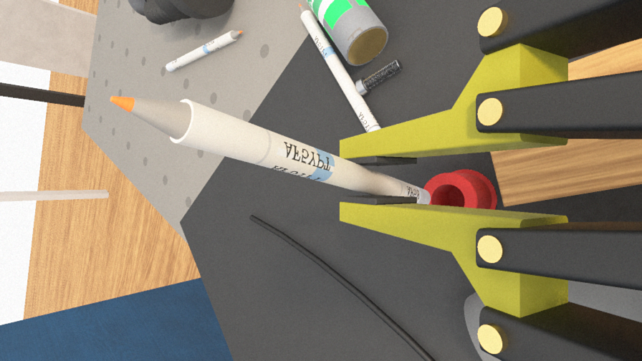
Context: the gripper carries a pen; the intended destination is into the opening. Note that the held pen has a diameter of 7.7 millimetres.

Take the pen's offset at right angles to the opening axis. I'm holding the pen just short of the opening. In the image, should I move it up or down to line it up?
down
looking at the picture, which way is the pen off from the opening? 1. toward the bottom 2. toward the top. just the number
2
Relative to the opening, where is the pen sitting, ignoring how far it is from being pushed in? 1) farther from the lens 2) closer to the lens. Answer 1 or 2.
1
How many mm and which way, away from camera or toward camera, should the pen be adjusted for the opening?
5 mm toward the camera.
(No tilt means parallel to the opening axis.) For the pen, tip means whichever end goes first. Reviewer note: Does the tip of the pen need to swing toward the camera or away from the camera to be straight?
The tip needs to swing 3° toward the camera.
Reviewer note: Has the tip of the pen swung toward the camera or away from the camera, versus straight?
The tip has swung 3° away from the camera.
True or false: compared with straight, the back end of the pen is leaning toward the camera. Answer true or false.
true
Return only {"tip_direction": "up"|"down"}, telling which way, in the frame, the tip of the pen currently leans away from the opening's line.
{"tip_direction": "down"}
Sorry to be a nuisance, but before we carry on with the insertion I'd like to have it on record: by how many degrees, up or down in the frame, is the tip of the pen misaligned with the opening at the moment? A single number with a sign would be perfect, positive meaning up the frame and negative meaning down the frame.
-9°
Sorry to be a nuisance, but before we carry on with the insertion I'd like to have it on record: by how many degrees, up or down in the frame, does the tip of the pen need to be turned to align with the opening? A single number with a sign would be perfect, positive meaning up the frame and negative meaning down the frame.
+9°
